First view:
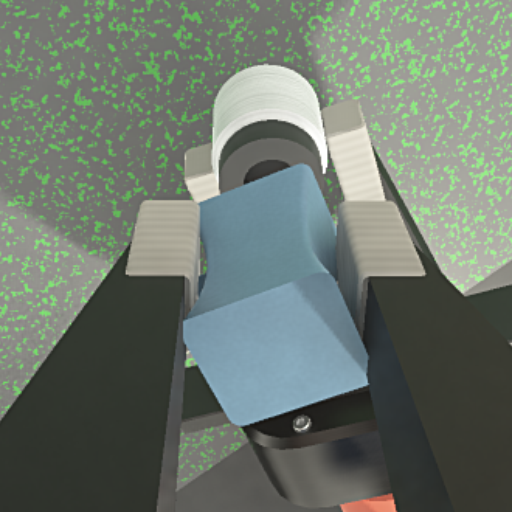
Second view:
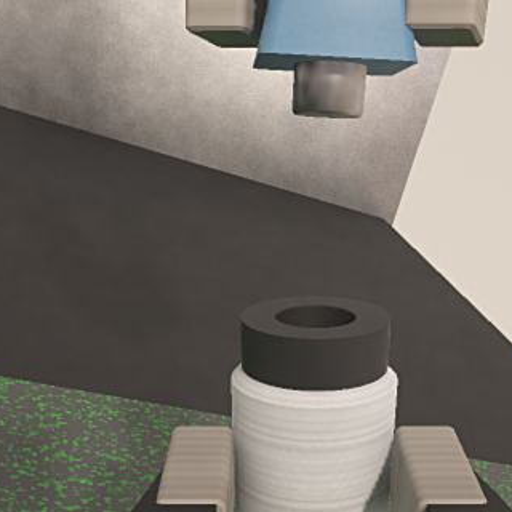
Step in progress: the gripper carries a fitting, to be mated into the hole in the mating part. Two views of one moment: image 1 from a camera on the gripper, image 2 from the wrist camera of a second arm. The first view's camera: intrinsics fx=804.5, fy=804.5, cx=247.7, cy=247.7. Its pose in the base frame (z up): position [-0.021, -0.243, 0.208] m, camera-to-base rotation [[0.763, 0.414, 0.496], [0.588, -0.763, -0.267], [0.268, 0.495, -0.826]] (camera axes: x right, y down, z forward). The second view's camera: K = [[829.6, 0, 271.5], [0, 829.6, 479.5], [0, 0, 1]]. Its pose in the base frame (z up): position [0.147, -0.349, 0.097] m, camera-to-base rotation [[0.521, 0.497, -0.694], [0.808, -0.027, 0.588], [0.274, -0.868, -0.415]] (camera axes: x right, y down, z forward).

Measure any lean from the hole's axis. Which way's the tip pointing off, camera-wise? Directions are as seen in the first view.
Away from the camera.
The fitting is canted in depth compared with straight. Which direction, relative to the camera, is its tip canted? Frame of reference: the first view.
Away from the camera
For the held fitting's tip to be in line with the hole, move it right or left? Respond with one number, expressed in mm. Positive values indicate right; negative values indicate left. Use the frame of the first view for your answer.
1
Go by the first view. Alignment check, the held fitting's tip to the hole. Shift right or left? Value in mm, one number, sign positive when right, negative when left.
1
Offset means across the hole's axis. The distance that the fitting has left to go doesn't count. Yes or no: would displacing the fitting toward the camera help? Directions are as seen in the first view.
No
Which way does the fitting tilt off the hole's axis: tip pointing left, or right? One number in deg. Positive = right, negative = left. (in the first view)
-1
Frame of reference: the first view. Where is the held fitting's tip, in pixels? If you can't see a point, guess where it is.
(267, 214)
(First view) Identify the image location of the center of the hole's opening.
(271, 184)
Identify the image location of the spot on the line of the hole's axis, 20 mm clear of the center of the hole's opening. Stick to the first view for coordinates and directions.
(275, 245)
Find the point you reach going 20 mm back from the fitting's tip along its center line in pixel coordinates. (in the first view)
(272, 279)
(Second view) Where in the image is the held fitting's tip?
(327, 115)
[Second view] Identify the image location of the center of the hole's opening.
(315, 315)
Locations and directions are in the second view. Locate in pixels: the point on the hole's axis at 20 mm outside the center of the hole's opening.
(319, 166)
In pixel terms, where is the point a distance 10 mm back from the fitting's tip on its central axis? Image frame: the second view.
(332, 35)
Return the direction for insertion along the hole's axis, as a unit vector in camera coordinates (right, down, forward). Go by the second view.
[0.00, 0.89, 0.46]
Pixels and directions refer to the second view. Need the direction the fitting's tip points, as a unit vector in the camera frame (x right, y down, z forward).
[-0.04, 0.94, 0.35]
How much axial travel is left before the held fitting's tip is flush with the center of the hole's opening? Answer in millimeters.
25 mm
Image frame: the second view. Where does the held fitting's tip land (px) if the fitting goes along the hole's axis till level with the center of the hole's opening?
(322, 296)
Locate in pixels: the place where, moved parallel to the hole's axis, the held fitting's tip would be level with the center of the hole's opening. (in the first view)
(262, 138)
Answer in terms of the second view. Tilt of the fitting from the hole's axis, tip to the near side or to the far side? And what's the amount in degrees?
7° to the near side
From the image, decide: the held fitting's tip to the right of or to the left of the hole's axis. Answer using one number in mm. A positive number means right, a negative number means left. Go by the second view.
1
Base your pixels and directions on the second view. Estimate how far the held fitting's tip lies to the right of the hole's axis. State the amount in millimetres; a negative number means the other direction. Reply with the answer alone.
1
